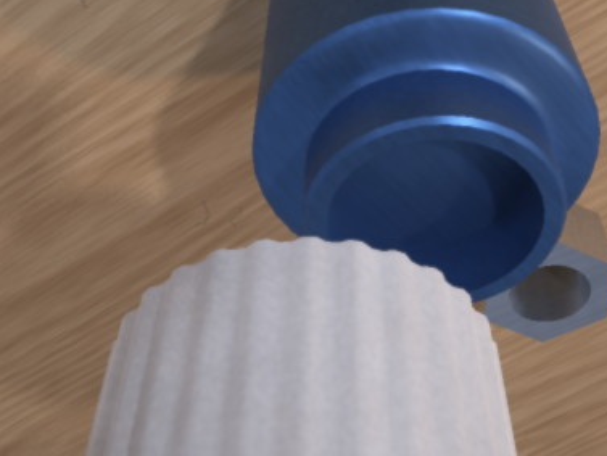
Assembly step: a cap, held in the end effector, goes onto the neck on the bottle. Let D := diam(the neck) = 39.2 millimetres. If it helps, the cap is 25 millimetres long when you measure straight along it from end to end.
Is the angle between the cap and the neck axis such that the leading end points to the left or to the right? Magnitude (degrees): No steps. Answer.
0°

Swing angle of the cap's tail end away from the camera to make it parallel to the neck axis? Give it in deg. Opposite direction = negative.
0

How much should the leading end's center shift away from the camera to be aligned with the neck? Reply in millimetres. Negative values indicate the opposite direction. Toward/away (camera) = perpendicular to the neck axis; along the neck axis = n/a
4.4

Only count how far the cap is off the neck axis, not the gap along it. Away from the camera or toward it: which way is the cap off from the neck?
toward

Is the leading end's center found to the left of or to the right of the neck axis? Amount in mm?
18.0 mm left

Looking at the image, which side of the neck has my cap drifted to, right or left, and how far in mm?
Left, 18.0 mm

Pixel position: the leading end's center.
[305, 374]

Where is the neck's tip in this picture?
[435, 222]

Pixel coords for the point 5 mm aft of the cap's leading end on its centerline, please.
[304, 417]

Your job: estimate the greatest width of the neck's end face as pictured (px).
255

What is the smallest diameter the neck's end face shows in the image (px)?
183

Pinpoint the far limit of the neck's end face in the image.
[436, 309]

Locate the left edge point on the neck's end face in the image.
[308, 229]

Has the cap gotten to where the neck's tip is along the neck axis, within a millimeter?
no

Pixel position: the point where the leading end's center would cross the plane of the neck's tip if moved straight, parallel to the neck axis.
[311, 207]
